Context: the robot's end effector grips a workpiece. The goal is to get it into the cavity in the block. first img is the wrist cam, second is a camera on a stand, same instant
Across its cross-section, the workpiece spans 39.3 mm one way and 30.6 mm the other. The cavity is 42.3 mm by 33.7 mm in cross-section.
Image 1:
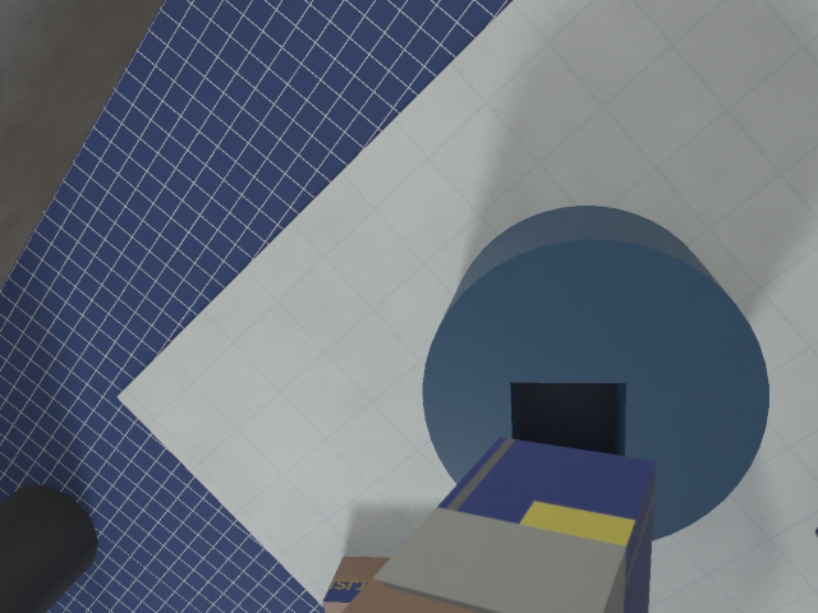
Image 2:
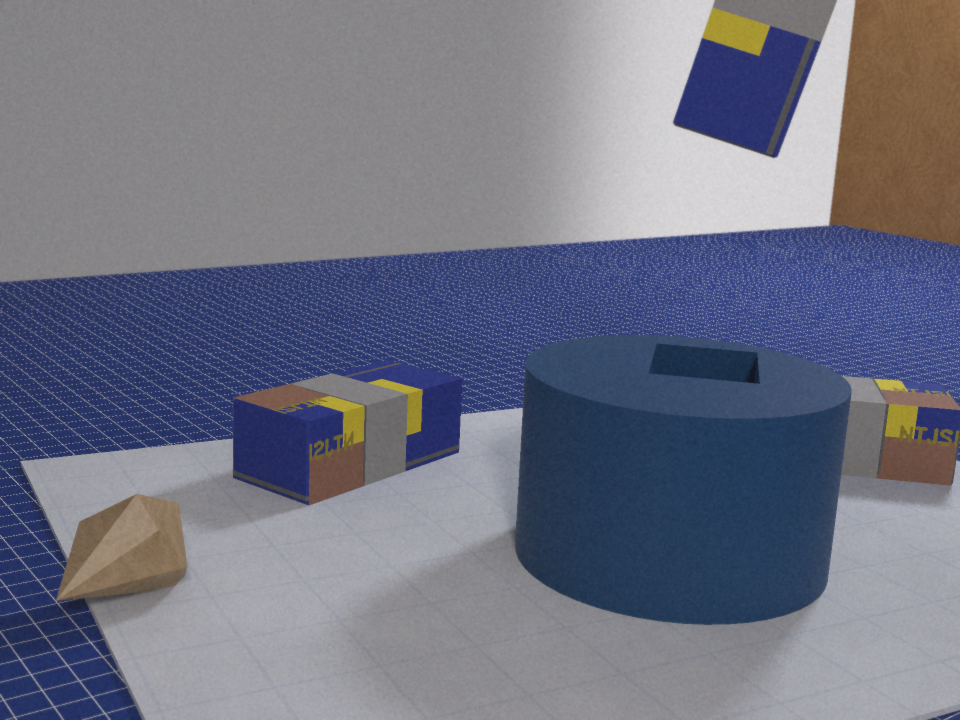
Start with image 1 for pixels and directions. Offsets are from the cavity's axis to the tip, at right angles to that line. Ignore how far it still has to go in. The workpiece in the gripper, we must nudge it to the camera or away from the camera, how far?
Away from the camera, 17.9 mm.
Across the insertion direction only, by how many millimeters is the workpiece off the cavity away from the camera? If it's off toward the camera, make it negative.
-17.9 mm
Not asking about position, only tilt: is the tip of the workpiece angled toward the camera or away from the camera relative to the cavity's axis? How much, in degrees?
away, 5°
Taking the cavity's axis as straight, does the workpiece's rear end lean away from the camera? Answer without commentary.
no
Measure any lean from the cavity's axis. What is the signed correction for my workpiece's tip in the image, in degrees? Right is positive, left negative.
-14°
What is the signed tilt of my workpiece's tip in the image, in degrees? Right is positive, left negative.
14°
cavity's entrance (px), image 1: [567, 447]
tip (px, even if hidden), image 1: [573, 537]
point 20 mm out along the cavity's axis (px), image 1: [569, 480]
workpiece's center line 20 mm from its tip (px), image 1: [546, 590]
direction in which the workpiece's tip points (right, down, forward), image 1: [0.44, -0.21, 0.87]
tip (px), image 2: [726, 133]
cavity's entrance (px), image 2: [705, 362]
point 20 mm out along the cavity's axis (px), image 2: [711, 301]
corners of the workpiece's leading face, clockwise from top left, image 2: [684, 110], [774, 140], [773, 158], [674, 125]
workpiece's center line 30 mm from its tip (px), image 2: [763, 32]
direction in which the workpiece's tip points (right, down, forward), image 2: [-0.27, 0.89, 0.36]
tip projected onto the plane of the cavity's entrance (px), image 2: [703, 375]
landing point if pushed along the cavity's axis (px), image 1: [567, 393]
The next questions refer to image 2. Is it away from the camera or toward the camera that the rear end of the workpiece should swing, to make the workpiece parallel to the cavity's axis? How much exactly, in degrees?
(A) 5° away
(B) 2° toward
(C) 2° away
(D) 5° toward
A
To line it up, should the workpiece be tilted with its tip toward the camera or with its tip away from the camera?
Tilt it 5° with its tip toward the camera.
